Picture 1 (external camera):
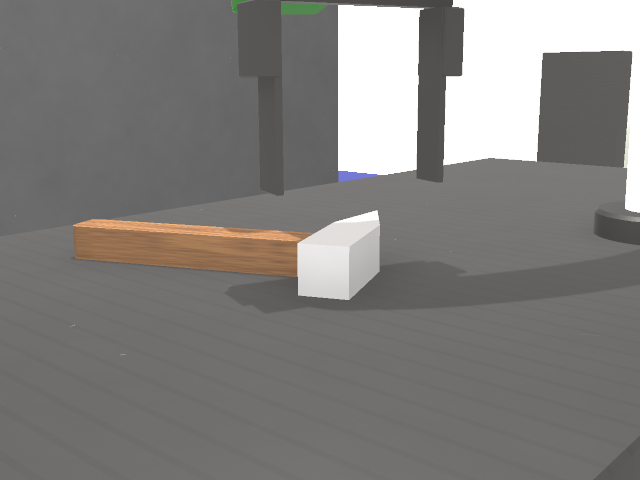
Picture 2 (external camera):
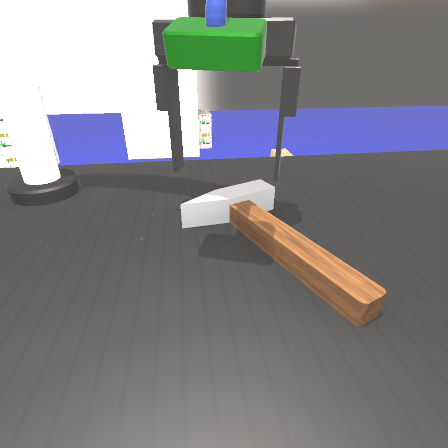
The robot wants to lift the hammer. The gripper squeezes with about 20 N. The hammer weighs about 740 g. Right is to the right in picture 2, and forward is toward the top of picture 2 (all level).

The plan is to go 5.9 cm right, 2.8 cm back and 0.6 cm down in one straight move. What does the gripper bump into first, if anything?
Nothing
